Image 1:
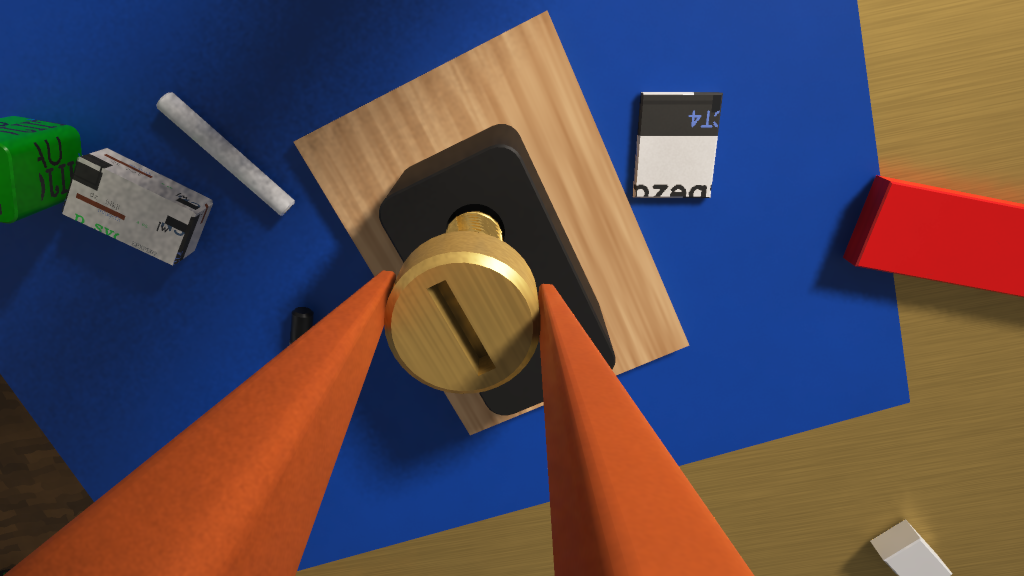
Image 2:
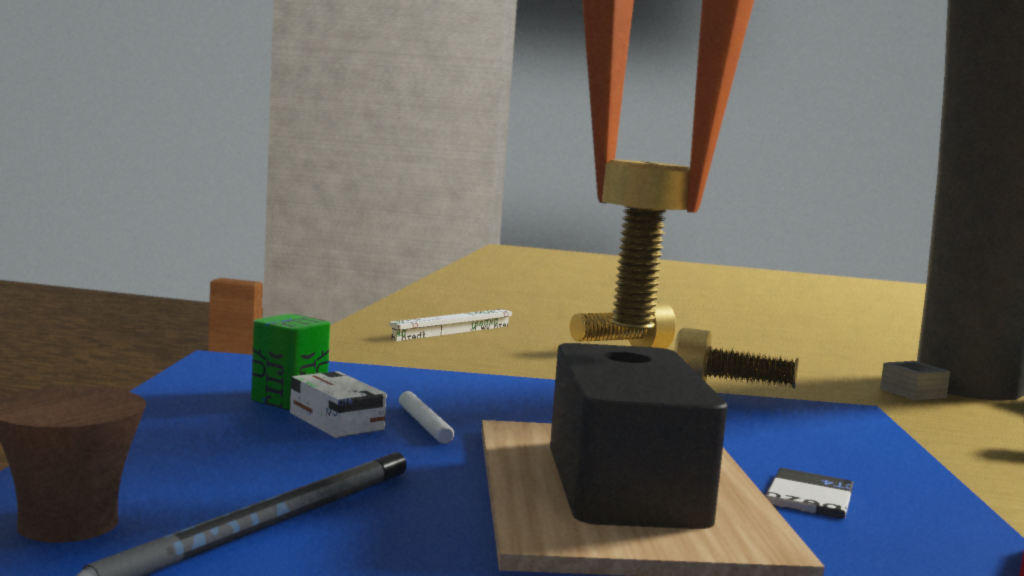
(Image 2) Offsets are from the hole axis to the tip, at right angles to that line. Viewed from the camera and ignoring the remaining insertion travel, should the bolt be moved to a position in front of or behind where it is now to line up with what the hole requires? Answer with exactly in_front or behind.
in_front
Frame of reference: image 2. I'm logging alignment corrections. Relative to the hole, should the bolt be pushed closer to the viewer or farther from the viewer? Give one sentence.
It should be pushed closer to the viewer.
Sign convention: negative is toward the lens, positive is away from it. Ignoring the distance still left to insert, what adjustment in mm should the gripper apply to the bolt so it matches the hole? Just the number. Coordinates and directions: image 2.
-1.9
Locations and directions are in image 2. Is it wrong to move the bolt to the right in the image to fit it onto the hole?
Yes
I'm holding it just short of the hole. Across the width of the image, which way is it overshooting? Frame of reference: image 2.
To the right.
